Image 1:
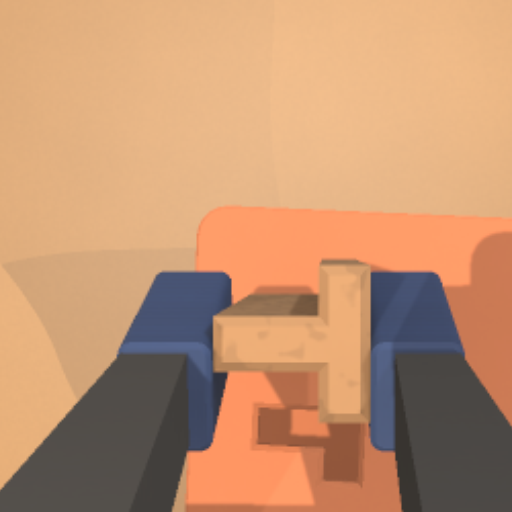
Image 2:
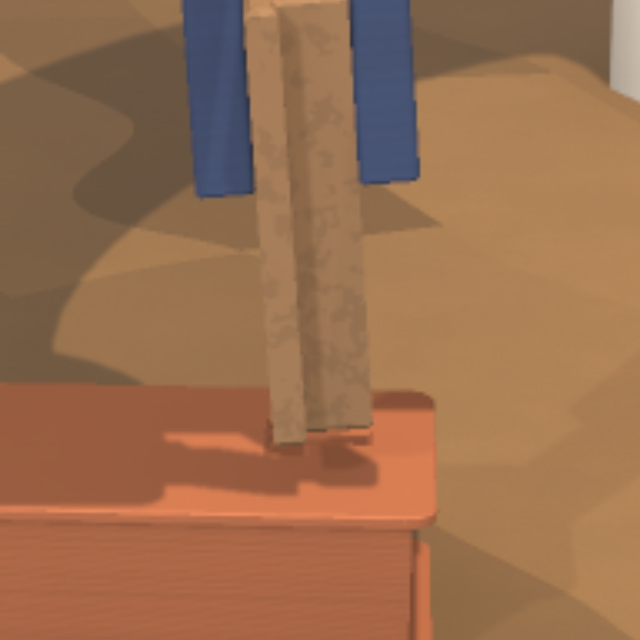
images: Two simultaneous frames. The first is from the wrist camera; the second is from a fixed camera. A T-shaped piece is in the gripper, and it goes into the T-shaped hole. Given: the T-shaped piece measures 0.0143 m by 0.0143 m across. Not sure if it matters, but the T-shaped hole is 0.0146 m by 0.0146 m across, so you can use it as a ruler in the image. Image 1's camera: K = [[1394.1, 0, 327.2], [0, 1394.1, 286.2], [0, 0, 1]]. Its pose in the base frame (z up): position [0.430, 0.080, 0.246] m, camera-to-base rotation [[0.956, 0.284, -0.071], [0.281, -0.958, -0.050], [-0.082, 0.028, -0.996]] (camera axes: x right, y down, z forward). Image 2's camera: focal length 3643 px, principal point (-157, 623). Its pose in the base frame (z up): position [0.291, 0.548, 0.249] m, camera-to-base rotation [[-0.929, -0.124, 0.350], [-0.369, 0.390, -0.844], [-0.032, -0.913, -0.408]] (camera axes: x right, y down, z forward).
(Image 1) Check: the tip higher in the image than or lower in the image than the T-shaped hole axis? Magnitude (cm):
higher, 1.70 cm
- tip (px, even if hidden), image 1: (303, 312)
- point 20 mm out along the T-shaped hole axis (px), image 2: (322, 308)
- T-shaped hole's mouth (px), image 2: (319, 435)
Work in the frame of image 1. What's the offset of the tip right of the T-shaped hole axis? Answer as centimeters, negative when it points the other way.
+0.01
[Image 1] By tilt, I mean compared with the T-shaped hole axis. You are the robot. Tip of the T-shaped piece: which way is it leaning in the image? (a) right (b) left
b
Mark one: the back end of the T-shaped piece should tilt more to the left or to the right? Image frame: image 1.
left
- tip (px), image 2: (323, 427)
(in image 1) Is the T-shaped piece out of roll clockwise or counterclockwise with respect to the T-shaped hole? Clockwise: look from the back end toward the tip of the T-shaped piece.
counterclockwise
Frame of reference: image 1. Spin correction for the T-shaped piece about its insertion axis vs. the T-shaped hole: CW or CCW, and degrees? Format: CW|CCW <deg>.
CW 3
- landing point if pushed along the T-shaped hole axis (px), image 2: (321, 478)
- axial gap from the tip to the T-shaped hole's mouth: 0.79 cm
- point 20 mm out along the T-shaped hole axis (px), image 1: (293, 449)
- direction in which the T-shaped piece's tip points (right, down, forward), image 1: [0.00, -0.03, 1.00]
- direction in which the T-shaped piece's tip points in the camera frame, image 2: [0.11, 0.91, 0.40]
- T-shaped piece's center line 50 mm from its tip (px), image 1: (294, 334)
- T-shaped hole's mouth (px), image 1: (308, 429)
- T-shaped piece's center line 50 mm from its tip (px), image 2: (301, 91)
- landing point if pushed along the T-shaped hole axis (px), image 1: (309, 309)
